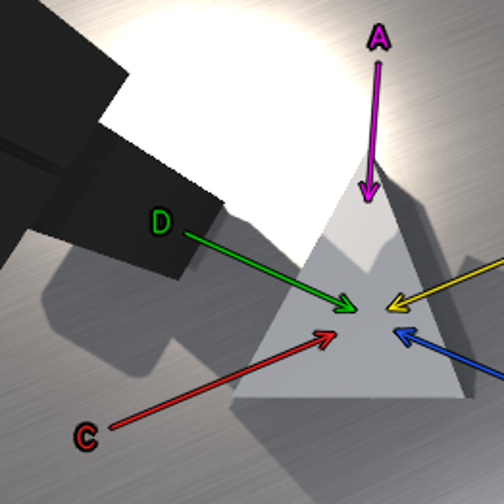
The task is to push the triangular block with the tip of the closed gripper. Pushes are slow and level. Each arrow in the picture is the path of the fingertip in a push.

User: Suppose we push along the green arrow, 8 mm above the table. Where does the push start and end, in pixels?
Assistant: From (185, 233) to (353, 309)

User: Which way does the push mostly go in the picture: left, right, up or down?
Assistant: right

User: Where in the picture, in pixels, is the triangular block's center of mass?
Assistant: (366, 314)

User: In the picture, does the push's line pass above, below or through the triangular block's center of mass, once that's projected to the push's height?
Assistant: Through it

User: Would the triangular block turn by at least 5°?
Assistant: No.
